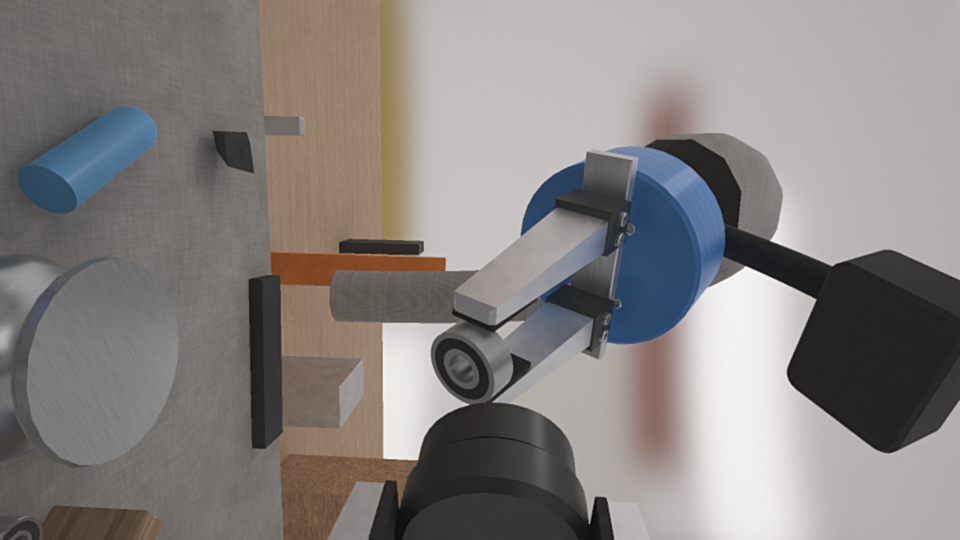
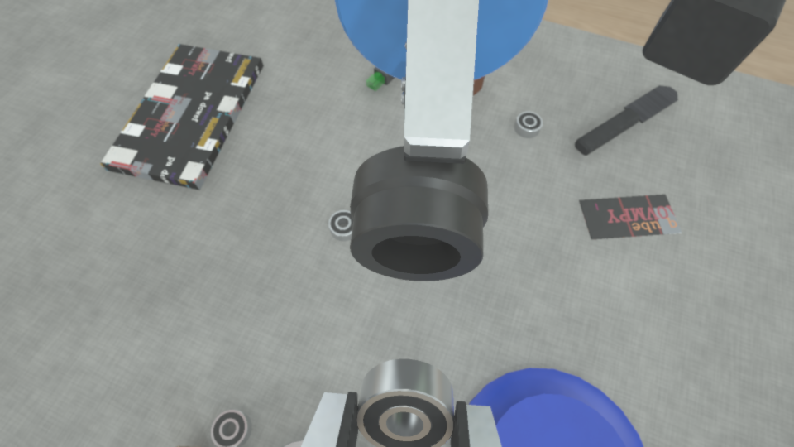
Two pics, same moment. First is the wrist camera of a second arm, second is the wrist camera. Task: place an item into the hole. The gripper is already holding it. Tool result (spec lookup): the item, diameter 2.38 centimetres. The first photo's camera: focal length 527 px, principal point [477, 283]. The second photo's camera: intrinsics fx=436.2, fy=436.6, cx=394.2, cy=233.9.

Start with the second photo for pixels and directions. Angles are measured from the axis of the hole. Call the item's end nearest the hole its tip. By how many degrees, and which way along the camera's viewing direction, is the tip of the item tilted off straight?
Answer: 33° away from the camera

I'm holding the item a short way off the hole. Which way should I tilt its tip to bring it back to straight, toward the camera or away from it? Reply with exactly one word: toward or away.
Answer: toward

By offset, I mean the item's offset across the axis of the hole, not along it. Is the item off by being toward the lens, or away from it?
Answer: Away from the lens, 11.8 mm.

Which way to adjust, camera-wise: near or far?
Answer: Near.
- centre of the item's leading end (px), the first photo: [461, 369]
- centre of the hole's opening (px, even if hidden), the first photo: [496, 460]
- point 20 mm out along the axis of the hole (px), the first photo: [499, 402]
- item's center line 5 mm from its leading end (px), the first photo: [471, 361]
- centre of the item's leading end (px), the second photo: [406, 392]
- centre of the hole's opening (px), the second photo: [415, 256]
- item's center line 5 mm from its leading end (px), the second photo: [405, 408]
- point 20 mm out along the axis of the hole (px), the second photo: [411, 329]
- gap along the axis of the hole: 3.34 cm
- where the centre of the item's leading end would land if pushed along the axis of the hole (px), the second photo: [414, 273]
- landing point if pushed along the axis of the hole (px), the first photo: [446, 456]
